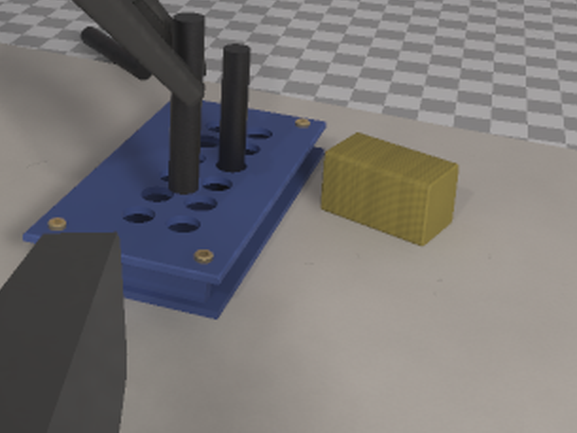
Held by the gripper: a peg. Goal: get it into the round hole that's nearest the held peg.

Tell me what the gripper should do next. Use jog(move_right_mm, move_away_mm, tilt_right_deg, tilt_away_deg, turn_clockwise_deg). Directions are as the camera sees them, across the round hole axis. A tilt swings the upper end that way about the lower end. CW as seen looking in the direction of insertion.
jog(0.2, 0.1, 0, 0, 0)
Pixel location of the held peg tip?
(183, 187)
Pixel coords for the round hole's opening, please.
(183, 224)
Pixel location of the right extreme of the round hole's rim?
(200, 224)
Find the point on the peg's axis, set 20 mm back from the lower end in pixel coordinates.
(186, 103)
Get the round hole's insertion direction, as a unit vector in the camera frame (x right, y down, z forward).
[-0.05, 0.94, 0.34]
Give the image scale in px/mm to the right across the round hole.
4.5
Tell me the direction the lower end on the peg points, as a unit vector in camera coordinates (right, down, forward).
[-0.05, 0.94, 0.34]
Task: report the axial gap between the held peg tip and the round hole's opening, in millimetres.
9.1
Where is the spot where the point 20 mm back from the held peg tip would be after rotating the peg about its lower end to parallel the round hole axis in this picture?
(186, 103)
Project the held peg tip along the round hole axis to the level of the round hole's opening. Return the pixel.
(182, 224)
